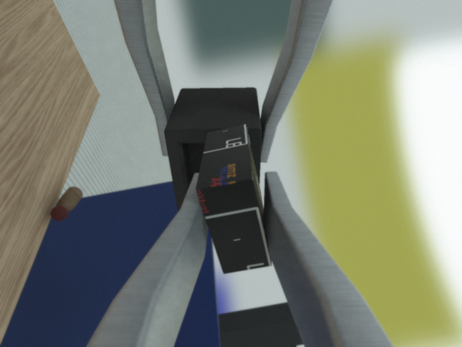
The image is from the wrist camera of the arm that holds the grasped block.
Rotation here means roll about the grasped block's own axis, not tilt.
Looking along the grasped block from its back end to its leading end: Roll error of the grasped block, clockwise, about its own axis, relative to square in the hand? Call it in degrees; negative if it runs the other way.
-12

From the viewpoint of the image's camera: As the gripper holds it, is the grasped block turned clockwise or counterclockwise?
Counterclockwise
